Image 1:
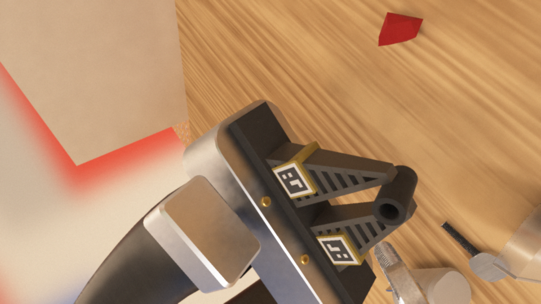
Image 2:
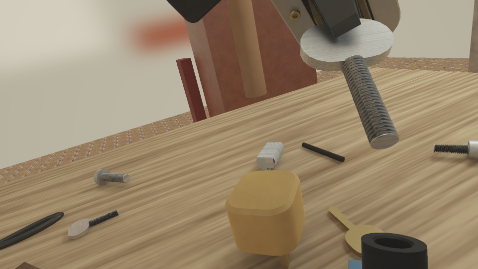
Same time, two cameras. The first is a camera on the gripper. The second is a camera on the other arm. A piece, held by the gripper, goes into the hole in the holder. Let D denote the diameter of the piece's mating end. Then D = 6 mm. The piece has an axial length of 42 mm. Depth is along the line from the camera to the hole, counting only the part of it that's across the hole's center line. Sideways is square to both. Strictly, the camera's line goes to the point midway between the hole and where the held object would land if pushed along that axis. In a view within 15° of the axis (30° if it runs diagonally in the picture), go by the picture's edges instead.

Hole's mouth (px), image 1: [388, 212]
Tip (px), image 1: [383, 250]
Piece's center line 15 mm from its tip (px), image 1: [398, 275]
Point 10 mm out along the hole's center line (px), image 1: [381, 230]
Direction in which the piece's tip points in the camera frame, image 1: [0.10, -0.12, 0.99]
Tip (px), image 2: [384, 142]
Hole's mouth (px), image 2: [392, 241]
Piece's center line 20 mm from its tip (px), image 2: [358, 77]
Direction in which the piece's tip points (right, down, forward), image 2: [0.04, 0.82, -0.57]
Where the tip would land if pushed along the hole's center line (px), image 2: [388, 236]
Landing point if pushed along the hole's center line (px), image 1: [397, 211]
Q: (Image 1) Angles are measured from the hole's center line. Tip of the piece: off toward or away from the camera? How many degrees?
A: Away, 28°
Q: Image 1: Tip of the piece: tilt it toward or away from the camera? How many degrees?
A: Toward, 28°
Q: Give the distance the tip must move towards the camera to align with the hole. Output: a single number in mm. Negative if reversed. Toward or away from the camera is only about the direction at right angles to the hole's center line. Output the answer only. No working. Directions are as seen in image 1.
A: -1.9
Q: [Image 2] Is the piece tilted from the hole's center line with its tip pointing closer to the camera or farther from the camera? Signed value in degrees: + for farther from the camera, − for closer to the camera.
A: -30
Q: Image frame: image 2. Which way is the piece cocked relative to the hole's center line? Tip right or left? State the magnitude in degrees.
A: 16° right
